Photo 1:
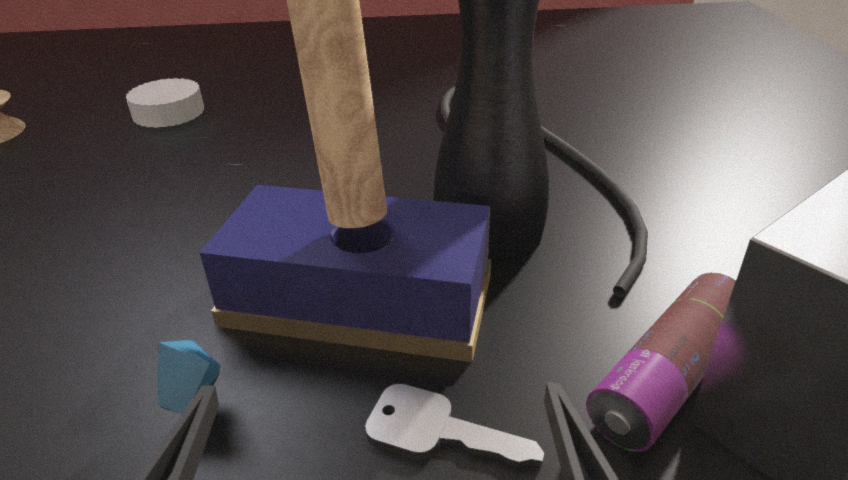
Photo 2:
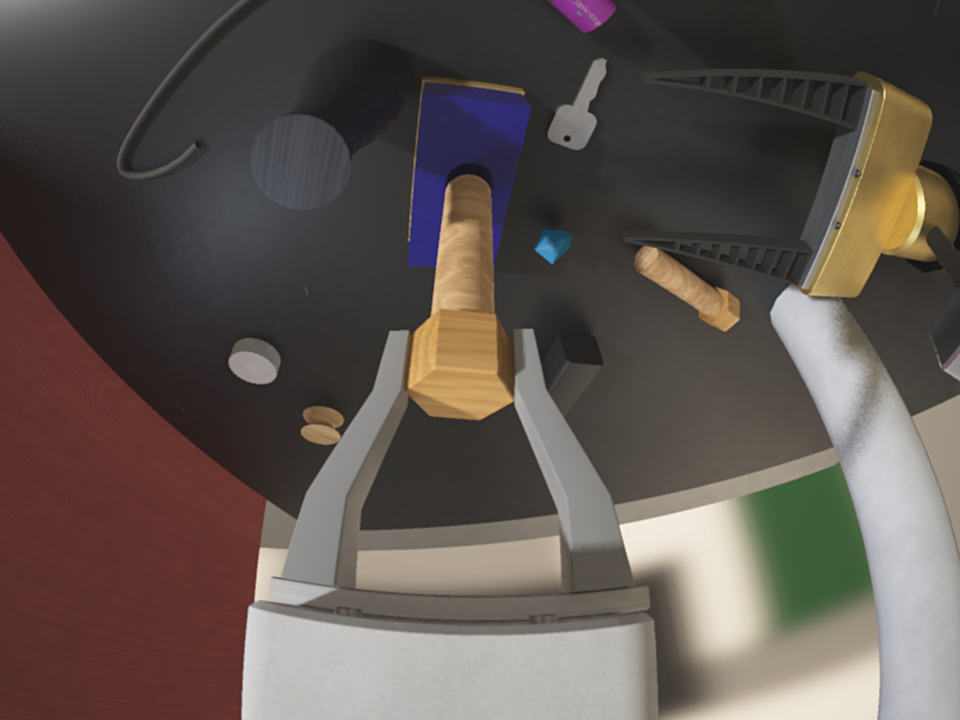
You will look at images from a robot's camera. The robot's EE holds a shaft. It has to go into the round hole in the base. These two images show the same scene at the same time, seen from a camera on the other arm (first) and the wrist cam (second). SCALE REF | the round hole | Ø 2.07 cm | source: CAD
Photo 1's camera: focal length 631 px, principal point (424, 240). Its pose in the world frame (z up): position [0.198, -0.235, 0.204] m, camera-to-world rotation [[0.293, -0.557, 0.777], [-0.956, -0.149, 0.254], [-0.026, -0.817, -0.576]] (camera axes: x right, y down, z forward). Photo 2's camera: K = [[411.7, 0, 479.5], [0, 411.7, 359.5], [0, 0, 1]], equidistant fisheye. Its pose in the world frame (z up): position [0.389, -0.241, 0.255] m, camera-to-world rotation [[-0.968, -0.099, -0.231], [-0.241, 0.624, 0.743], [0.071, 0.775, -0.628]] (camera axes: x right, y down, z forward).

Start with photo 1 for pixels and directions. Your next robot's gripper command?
Swing the shaft's tail end 3 deg to the right and 5 deg nearer to the camera, pivoting on its leading end. Move the shaft 1.0 mm to the right and 1.1 mm nearer to the camera. Then slide it straight in.

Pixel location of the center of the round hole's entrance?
(362, 234)

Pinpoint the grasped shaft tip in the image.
(357, 213)

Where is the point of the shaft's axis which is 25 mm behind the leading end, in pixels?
(346, 144)

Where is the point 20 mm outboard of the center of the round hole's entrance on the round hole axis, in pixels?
(357, 183)

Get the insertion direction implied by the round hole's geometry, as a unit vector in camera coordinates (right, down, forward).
[0.03, 0.82, 0.58]

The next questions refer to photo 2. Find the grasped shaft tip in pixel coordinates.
(468, 193)

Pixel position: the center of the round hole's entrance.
(469, 183)

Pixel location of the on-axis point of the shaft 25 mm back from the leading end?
(466, 226)

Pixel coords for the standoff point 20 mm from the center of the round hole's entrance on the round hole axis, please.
(471, 204)

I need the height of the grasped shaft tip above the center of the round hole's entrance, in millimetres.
7.9

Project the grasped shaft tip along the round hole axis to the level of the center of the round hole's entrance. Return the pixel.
(467, 186)

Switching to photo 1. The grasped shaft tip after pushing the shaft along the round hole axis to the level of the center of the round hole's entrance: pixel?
(359, 232)

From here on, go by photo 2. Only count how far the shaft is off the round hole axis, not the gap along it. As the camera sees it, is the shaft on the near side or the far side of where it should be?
the far side

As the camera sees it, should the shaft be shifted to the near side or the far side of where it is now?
the near side

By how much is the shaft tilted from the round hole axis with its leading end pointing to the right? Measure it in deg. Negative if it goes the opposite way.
5

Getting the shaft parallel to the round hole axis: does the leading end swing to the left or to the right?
left
